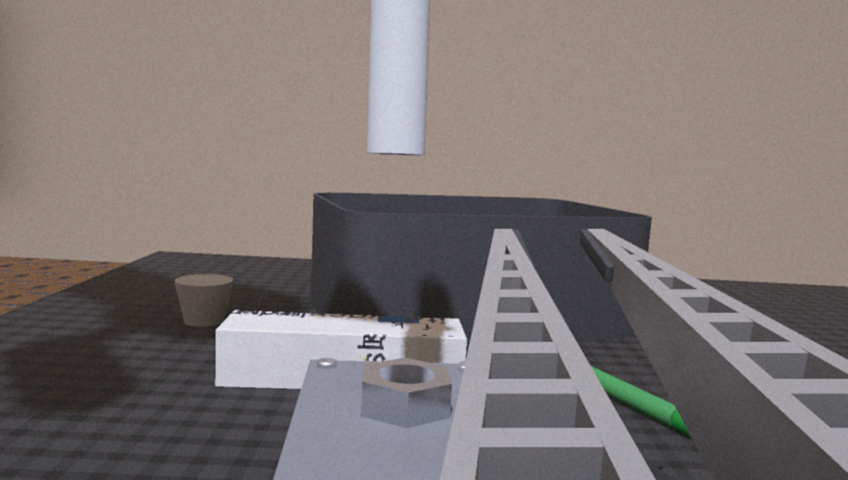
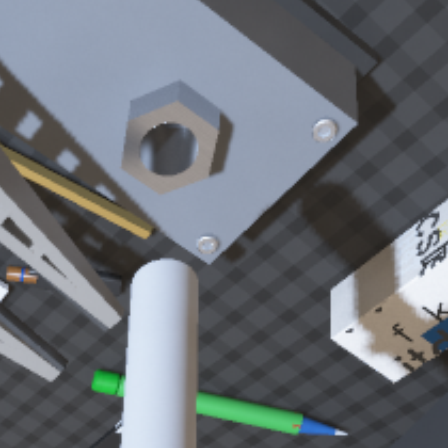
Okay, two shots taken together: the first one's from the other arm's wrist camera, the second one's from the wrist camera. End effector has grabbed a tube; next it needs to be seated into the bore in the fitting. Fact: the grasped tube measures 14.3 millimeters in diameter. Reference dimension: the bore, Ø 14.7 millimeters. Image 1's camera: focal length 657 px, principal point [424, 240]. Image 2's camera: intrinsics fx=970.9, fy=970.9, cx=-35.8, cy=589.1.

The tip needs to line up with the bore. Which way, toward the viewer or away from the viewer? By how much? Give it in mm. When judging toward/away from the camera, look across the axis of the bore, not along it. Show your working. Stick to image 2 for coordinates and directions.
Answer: Image 2: tip at [164, 285], bore at [168, 150]
Image 1: tip at [396, 153], bore at [406, 373]
Let g be the gap along the axis, d the offset away from image 2's camera, and s the offset to the right in image 2
s ≈ 3.0 mm
In image 2 it looks 26.9 mm out along the axis: 0.54 g + 0.84 d - 0.01 s = 26.9
In image 1 it looks 53.0 mm out along the axis: 0.94 g + 0.2 d + 0.27 s = 53.0
Solving: g = 56.4 mm, d = -4.2 mm
Answer: Away, 4.2 mm
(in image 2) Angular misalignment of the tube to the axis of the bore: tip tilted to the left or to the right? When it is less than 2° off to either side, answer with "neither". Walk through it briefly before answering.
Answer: Tip at [164, 285]
30 mm back along its center line: [160, 387]
If it were straight, that would be at [152, 384]
The difference has a component of 7.9 px to the right
At about 5.02 px/mm, that's 7.9 / 5.02 = 1.6 mm
Its rear end leans asin(1.6 / 30) = 3° that way, so its tip points to the left
Answer: Left
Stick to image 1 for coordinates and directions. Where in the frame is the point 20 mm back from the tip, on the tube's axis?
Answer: [398, 71]
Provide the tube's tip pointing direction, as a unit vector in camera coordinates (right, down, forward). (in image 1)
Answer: [-0.03, 1.00, 0.09]
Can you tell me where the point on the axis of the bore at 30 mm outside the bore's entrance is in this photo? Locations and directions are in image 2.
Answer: [158, 225]
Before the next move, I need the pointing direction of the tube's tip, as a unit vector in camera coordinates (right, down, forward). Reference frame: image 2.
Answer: [0.13, -0.85, 0.52]
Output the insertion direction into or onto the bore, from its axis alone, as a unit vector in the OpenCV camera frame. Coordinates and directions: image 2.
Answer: [0.19, -0.83, 0.52]
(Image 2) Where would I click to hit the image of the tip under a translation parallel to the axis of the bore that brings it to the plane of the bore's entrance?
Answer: [182, 134]
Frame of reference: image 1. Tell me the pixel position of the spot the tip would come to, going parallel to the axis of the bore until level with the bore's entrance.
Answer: [385, 372]
